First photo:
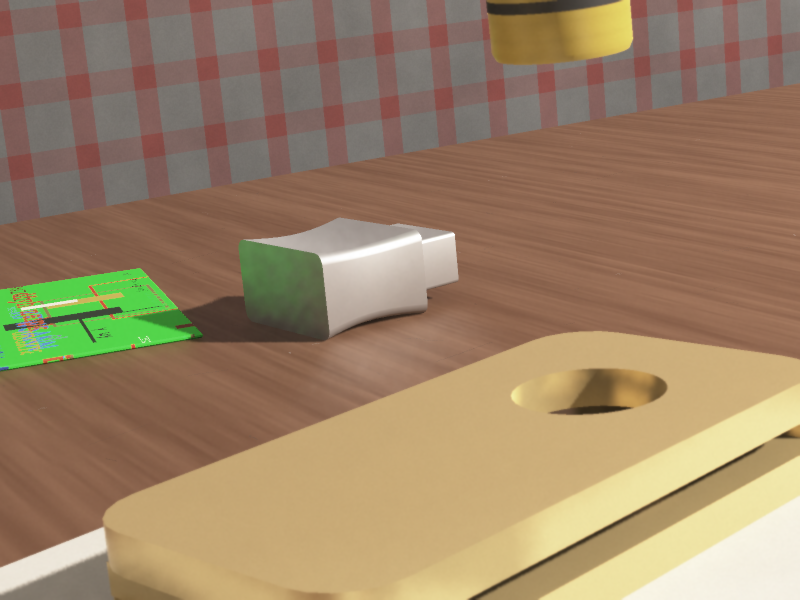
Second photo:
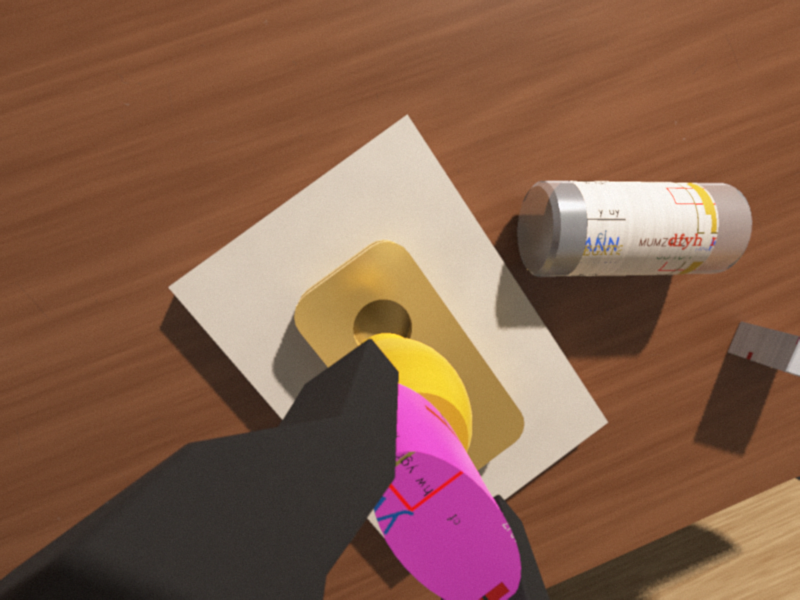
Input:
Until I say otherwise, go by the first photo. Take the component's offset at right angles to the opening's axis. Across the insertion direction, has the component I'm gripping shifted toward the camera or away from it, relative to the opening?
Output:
It has shifted away from the camera.
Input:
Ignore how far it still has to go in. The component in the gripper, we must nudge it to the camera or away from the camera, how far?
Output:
To the camera, 4.6 mm.
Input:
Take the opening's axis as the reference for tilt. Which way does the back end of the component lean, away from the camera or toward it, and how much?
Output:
Toward the camera, 2.2 degrees.
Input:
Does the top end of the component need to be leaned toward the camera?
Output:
No
